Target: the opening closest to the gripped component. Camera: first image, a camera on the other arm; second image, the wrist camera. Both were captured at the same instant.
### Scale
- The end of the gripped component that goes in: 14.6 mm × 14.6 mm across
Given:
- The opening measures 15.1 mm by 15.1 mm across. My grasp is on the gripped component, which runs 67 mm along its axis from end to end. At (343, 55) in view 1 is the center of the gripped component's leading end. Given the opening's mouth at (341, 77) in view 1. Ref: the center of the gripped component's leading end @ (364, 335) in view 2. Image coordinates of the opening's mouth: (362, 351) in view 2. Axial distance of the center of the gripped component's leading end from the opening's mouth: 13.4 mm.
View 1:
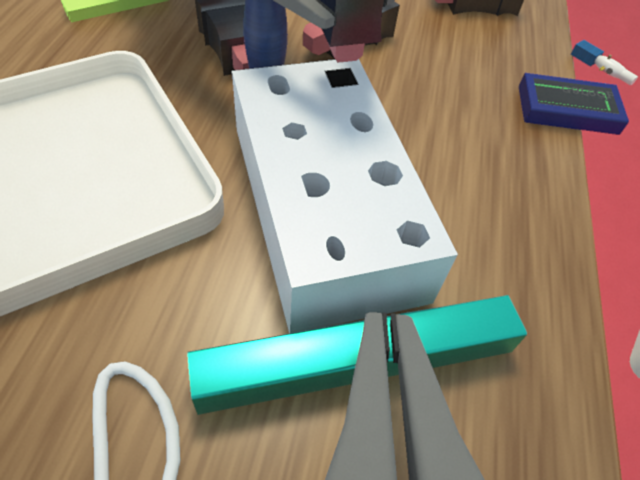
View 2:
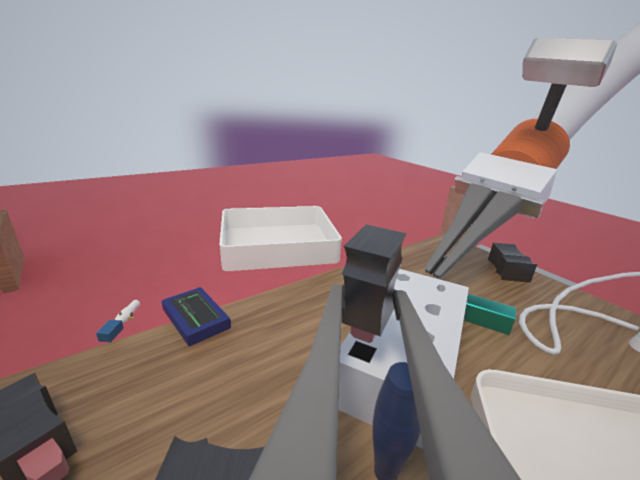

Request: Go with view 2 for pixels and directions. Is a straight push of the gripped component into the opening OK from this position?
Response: Yes. It's lined up and straight, so push it straight in.
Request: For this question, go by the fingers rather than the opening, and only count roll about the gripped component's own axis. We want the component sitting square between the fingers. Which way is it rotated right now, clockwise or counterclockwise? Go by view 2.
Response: Right now it's rotated clockwise, by 22°.
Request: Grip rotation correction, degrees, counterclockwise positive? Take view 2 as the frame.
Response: +22°
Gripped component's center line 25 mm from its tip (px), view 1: (349, 9)
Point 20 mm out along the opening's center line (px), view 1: (345, 44)
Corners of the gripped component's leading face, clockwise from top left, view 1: (331, 50), (350, 48), (356, 60), (337, 62)
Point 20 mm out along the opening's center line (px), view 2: (365, 327)
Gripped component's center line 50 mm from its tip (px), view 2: (373, 266)
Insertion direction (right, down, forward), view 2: [-0.05, 0.90, 0.42]
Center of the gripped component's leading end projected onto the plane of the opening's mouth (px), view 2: (362, 351)
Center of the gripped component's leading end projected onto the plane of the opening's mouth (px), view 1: (341, 77)
